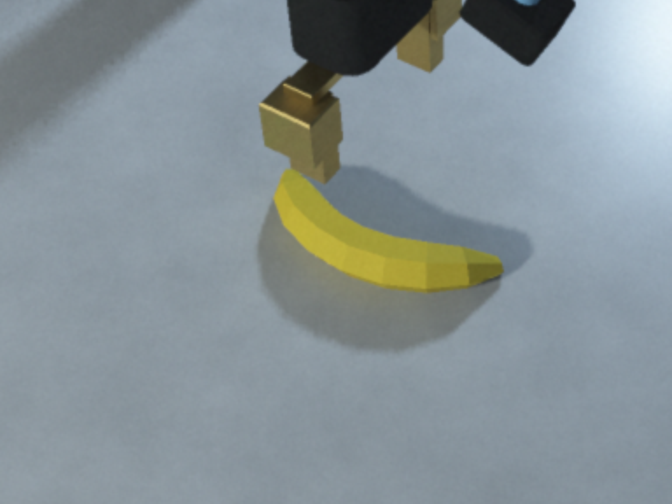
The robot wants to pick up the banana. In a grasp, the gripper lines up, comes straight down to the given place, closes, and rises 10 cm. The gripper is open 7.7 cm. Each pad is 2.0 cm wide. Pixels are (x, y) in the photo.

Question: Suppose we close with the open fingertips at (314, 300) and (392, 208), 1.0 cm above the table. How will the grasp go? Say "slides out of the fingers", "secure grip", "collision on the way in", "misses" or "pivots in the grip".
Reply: secure grip
